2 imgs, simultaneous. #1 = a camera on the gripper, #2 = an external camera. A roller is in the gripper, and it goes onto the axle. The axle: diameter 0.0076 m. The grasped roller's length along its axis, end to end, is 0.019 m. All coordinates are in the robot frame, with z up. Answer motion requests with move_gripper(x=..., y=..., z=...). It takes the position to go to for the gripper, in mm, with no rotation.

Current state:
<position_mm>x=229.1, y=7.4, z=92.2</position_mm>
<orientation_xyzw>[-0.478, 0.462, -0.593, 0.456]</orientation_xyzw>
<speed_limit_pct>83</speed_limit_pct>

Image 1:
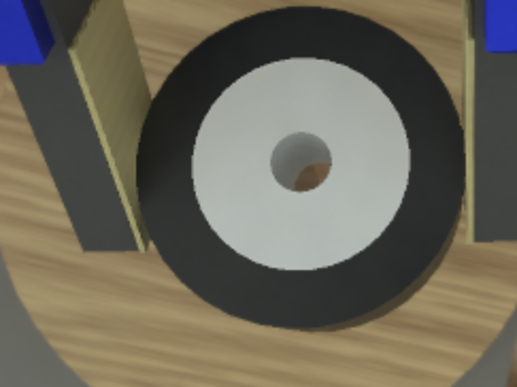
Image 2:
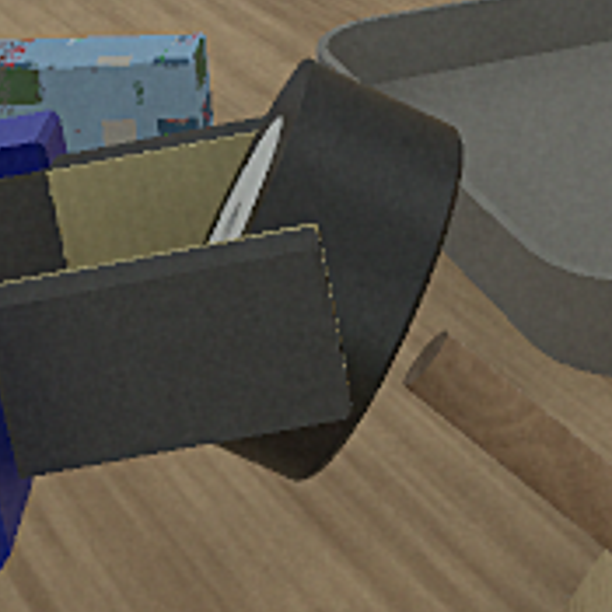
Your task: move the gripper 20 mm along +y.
move_gripper(x=229.1, y=27.4, z=92.2)
